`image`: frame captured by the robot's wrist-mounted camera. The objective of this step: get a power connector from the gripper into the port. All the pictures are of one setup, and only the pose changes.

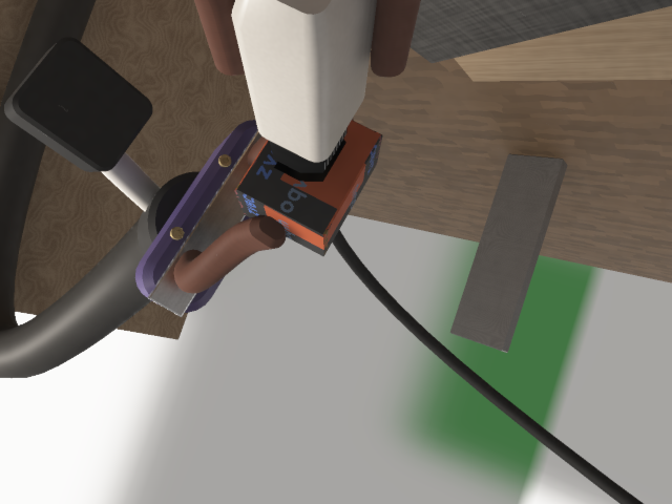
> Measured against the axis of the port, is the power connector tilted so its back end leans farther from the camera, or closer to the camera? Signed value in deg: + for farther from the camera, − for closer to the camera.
0
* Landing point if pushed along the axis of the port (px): (313,151)
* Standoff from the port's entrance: 4 mm

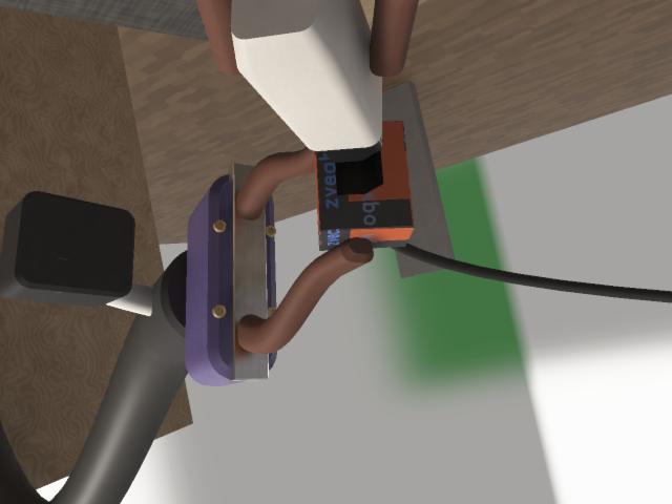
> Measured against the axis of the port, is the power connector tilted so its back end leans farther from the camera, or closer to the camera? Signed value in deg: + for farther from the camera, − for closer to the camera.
-9
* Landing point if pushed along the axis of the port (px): (354,155)
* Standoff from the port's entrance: 14 mm

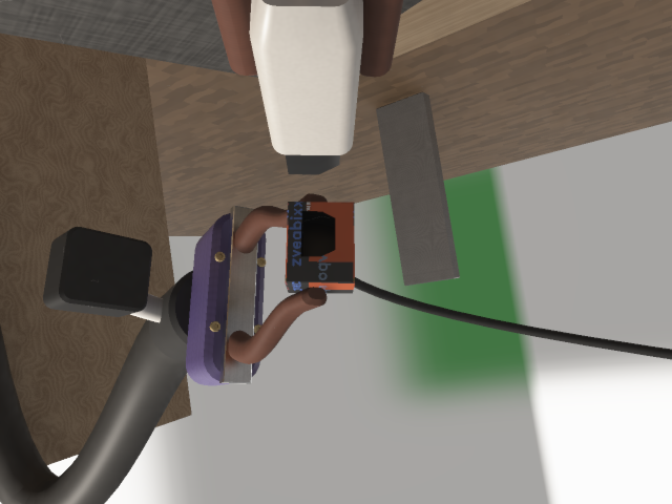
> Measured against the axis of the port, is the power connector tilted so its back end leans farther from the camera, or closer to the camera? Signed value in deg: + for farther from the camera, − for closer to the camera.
0
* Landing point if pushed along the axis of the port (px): (318,233)
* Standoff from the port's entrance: 64 mm

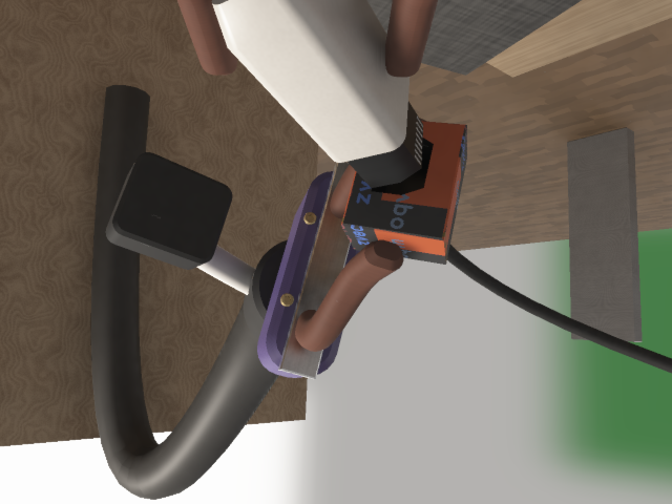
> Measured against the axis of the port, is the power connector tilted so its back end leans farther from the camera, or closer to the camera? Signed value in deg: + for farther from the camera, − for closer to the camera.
+8
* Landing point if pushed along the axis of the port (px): (402,170)
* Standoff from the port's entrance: 8 mm

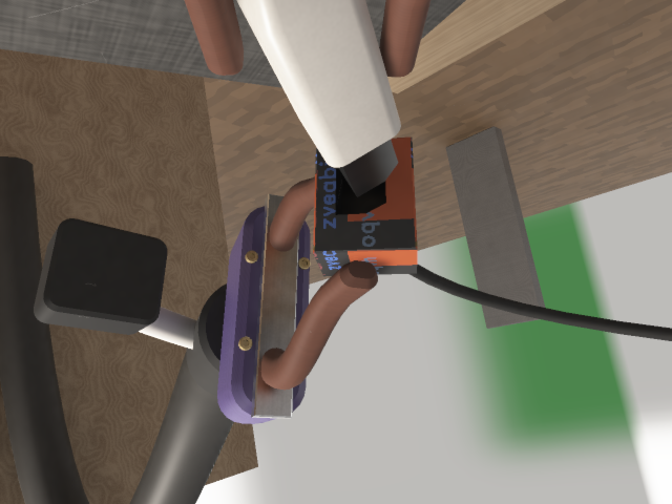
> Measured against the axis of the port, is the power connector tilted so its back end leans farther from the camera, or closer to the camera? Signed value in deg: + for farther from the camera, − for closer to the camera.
+7
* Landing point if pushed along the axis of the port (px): (367,178)
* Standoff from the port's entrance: 8 mm

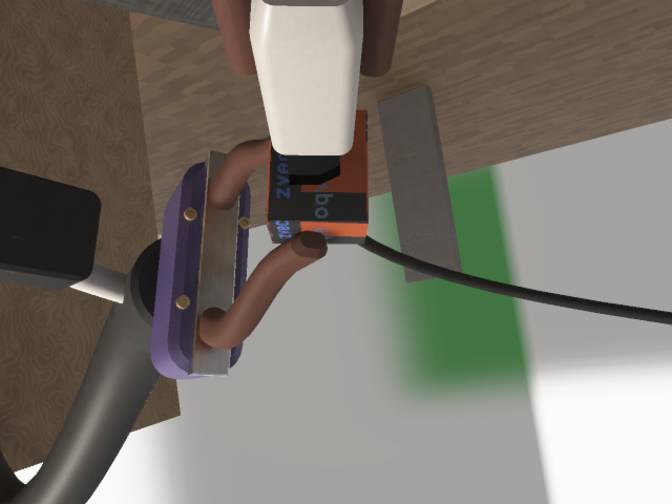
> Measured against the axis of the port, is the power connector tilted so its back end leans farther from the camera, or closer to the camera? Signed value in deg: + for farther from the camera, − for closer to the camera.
0
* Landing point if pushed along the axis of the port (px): (315,152)
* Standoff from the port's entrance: 5 mm

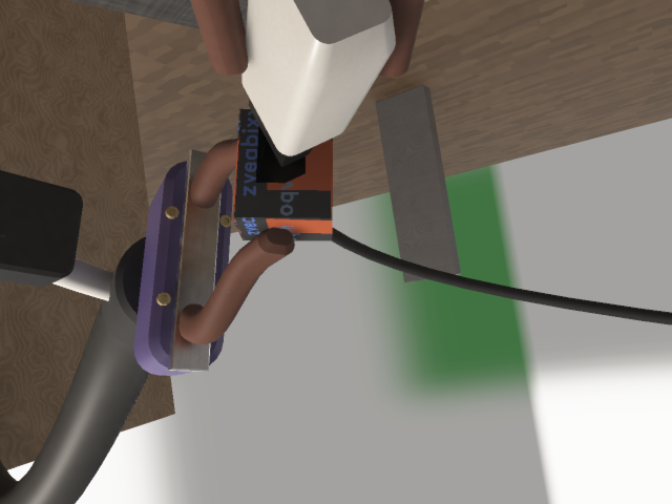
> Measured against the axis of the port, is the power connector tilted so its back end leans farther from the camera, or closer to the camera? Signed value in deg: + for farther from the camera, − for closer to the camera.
-10
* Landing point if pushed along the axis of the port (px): (289,144)
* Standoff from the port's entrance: 8 mm

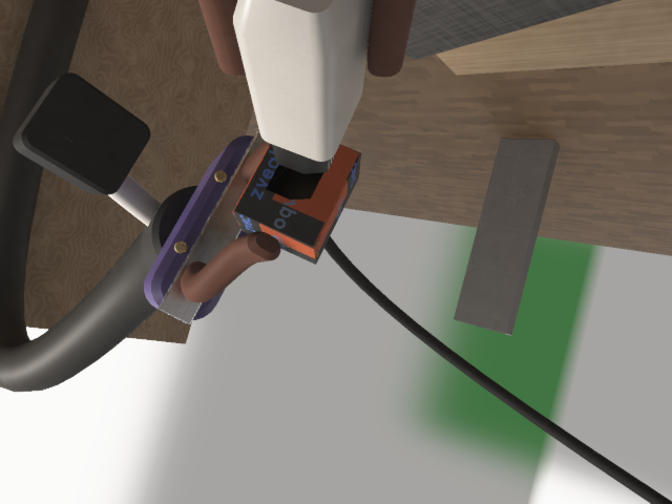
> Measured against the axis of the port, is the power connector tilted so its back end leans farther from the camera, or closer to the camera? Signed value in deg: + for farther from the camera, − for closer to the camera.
+1
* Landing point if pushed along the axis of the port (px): (316,177)
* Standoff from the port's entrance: 19 mm
